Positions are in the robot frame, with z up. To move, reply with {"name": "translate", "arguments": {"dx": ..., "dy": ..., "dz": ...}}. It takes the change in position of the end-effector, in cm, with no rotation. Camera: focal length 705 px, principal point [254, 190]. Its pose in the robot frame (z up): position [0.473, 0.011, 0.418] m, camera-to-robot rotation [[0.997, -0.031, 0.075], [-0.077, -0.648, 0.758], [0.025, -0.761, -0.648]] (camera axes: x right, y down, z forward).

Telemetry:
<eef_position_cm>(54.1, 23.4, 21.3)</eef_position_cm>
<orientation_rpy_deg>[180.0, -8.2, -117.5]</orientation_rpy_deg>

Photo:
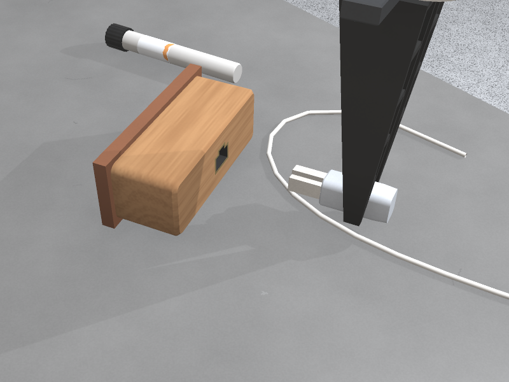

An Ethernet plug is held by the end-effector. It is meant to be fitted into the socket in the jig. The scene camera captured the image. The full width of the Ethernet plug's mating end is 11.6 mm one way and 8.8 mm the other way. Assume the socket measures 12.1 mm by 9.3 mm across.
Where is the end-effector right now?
(54.1, 23.4, 21.3)
